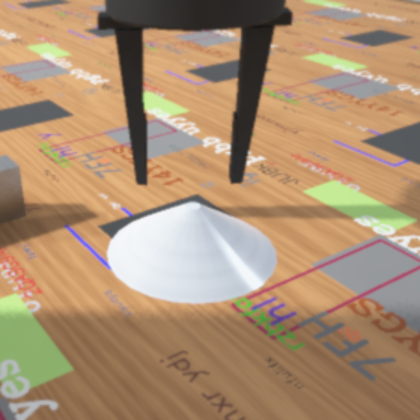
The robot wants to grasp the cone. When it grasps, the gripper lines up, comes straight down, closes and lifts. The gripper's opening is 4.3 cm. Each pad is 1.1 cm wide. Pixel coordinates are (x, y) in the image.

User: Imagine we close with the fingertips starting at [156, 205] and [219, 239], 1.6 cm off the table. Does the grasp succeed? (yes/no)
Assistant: no
